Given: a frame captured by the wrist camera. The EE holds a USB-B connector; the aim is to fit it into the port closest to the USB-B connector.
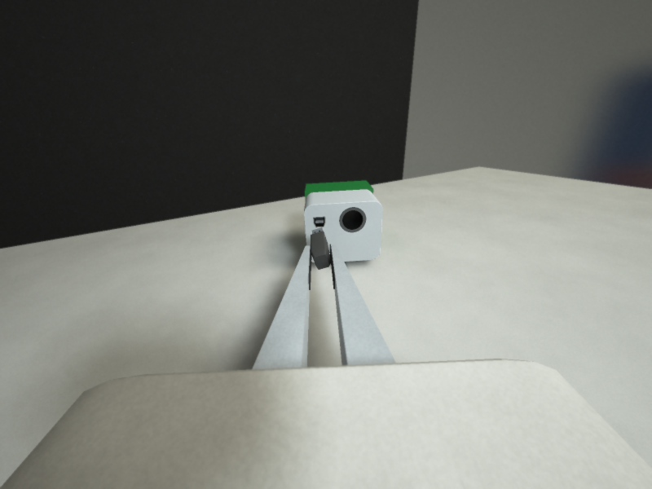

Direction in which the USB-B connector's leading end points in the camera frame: [-0.07, -0.44, 0.89]
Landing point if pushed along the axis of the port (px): (318, 226)

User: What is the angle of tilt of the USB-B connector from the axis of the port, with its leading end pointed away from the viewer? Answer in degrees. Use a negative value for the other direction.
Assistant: 0.1

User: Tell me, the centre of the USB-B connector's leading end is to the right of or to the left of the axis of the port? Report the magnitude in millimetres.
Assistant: Left, 1.0 mm

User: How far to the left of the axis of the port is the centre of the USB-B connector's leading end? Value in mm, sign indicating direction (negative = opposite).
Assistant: 1.0

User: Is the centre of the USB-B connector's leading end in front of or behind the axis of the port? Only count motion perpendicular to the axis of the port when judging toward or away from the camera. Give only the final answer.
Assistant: Behind
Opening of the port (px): (319, 222)
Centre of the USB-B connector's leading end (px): (318, 232)
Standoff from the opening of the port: 13.6 mm

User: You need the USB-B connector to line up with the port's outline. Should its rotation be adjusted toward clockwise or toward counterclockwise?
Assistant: It should be adjusted toward clockwise.

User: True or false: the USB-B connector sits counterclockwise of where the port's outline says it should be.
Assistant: True.
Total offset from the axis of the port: 3.5 mm
